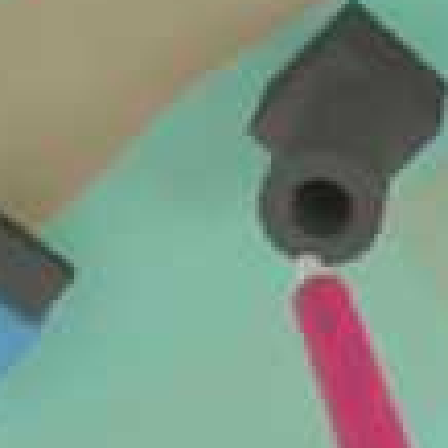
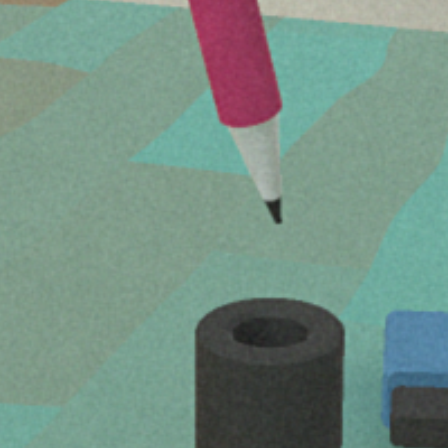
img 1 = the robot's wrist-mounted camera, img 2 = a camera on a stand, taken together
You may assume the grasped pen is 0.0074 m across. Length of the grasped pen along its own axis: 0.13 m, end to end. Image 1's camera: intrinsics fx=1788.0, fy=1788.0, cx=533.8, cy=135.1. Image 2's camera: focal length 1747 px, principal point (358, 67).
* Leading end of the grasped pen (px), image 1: (303, 249)
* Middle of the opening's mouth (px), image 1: (320, 211)
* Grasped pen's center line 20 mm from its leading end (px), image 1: (327, 317)
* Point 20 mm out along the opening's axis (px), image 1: (301, 275)
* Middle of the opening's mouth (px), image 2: (270, 327)
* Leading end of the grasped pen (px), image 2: (278, 222)
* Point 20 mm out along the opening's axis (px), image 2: (272, 169)
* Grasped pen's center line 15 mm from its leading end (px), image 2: (251, 112)
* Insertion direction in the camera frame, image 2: [-0.02, 0.96, 0.29]
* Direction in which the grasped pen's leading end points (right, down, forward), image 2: [0.19, 0.87, 0.46]
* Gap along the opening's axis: 13.5 mm
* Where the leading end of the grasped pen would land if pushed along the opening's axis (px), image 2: (277, 327)
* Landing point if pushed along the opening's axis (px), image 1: (315, 207)
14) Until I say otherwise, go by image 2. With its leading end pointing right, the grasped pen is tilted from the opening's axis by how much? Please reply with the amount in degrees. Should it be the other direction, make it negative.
13
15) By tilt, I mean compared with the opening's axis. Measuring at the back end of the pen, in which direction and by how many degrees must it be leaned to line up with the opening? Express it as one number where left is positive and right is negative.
-13°
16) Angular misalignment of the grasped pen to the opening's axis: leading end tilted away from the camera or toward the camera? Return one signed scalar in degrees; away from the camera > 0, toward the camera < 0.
10
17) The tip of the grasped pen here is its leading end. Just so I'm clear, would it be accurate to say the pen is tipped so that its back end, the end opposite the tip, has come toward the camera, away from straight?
Yes
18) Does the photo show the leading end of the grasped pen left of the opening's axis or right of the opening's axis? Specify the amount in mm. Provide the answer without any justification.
Right, 0.8 mm
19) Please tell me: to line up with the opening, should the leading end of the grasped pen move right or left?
Left
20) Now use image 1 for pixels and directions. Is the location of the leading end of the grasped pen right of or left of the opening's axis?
Left
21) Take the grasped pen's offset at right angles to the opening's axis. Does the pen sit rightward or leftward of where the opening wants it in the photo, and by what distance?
Leftward, 0.7 mm
